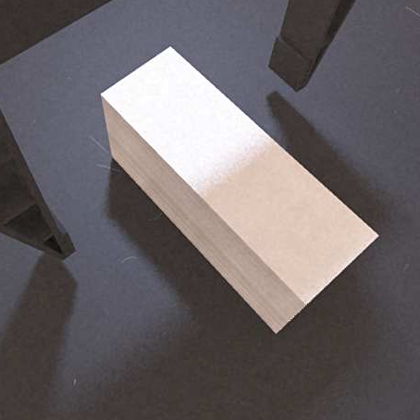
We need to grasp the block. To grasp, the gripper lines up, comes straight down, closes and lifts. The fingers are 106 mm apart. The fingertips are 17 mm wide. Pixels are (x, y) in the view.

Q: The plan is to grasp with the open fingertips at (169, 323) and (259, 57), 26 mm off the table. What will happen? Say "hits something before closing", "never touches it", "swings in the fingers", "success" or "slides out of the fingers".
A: success
